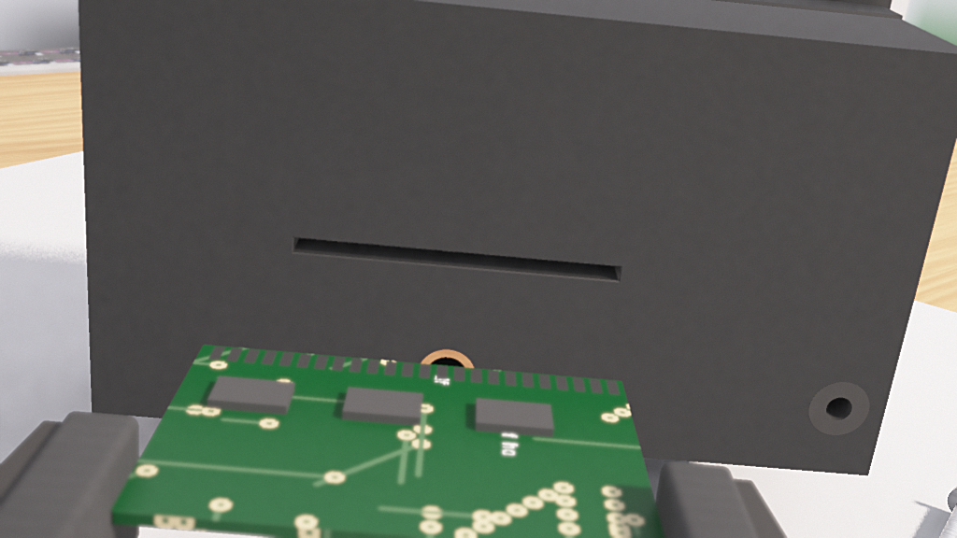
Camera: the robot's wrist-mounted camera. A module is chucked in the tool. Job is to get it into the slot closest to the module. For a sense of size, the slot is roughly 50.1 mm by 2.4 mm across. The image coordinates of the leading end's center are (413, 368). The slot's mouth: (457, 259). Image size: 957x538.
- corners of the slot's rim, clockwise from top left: (293, 237), (620, 266), (618, 281), (293, 252)
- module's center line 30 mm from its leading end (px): (396, 505)
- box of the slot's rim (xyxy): [293, 237, 620, 281]
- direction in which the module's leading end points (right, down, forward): [0.00, -0.34, 0.94]
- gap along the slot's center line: 41.3 mm
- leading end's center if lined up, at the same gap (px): (453, 387)
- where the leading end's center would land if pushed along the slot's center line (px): (426, 244)

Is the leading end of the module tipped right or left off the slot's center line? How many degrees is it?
0°

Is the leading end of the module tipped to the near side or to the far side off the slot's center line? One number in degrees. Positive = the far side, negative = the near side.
2

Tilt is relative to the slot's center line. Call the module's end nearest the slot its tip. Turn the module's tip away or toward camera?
toward

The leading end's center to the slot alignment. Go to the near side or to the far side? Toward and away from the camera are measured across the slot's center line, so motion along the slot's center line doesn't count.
far side

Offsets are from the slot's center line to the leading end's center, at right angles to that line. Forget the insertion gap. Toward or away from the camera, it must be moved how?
Away from the camera
